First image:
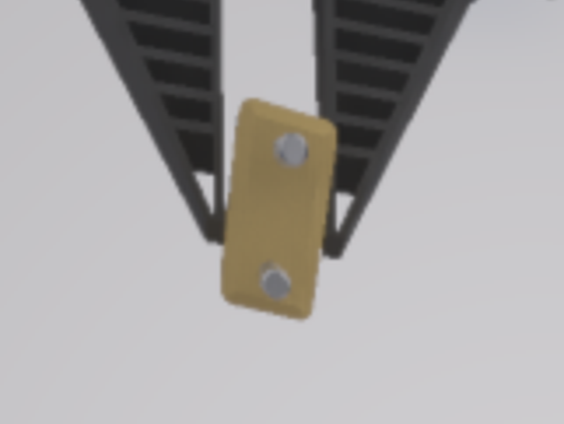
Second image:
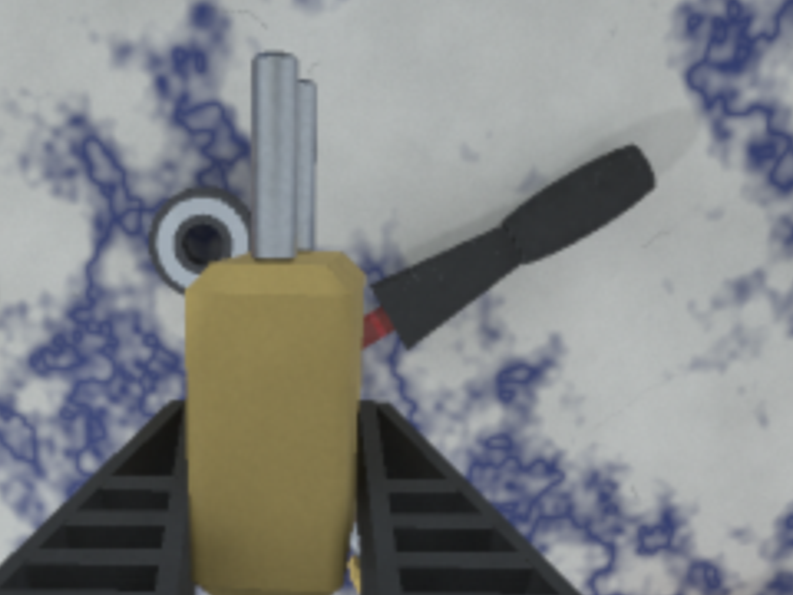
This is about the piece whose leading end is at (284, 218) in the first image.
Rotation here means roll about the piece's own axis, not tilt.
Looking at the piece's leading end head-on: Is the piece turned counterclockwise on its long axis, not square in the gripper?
No
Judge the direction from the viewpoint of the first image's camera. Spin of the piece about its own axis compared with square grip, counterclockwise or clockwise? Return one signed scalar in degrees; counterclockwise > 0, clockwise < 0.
-7
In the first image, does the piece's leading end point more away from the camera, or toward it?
Toward
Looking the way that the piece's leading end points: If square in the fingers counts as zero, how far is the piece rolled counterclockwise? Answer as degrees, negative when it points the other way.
7
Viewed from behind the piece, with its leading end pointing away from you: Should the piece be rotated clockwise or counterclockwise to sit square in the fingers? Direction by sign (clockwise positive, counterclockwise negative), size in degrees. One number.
7
